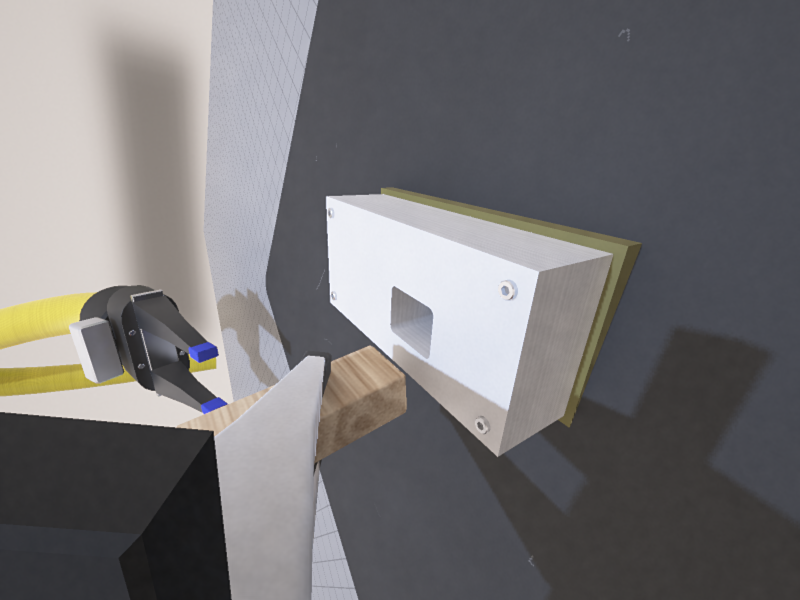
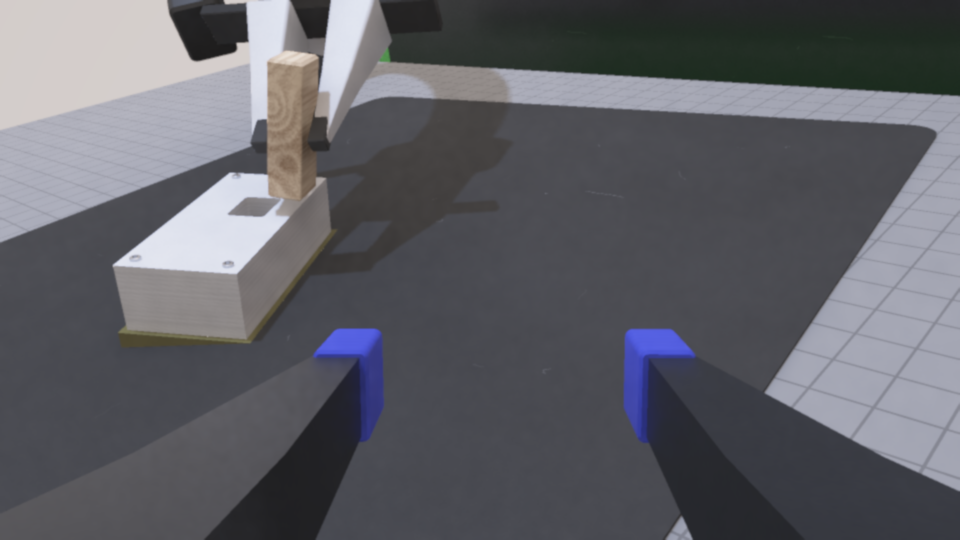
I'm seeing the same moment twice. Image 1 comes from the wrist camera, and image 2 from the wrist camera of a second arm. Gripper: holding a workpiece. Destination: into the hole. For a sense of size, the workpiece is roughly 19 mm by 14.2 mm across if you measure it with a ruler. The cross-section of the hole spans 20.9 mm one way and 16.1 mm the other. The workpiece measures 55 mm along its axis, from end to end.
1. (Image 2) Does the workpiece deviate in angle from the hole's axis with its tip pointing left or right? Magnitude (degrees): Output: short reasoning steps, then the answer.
Tip at x=292, y=192
50 mm back along its center line: x=293, y=69
If it were straight, that would be at x=278, y=69
The difference has a component of 14.0 px right
At about 2.68 px/mm, that's 14.0 / 2.68 = 5.2 mm
Its tail end leans asin(5.2 / 50) = 6° that way, so its tip points left
Answer: Left, 6 deg

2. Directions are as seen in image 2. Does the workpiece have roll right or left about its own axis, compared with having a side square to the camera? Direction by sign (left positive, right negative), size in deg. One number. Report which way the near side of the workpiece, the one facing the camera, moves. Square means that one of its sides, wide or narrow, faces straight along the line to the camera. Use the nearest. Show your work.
Across its tip, its midline runs from x=278, y=190 to x=306, y=194
Square to the camera, that would run from x=277, y=191 to x=307, y=192
So it's rolled about 20° left
Answer: 20

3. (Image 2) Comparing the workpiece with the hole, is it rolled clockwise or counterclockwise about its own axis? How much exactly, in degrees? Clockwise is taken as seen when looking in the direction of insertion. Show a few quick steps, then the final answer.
Across its tip, its midline runs from x=278, y=190 to x=306, y=194
Matched to the hole, that would run from x=278, y=190 to x=306, y=194
So it's rolled about 0°
Answer: 0 deg

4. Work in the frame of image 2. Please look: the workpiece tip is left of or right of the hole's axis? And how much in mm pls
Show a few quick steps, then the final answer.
Tip at x=292, y=192, hole at x=254, y=206
Gap along the axis ≈ 6.9 mm
Pushed straight in, it lands at x=294, y=207
Its miss has a component of 39.1 px right
Scale that way ≈ 2.49 px/mm
Offset = 39.1 / 2.49 = 15.7 mm
Answer: Right, 15.7 mm

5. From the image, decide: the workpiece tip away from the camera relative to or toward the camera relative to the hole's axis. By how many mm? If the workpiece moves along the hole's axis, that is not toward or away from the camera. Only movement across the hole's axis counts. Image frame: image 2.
Toward, 5.8 mm
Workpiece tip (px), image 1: x=389, y=376
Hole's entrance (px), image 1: x=409, y=321
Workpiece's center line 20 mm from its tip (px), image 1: x=329, y=405
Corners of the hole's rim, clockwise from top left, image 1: x=391, y=284, x=434, y=310, x=429, y=361, x=390, y=329
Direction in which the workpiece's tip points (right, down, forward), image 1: [0.82, -0.29, 0.49]
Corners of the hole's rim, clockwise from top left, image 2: x=225, y=215, x=246, y=196, x=282, y=198, x=263, y=217
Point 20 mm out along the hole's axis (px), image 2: x=248, y=160
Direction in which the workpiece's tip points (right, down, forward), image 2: [-0.10, 0.90, 0.43]
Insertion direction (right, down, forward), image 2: [0.00, 0.90, 0.44]
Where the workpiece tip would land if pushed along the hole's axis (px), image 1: x=408, y=369
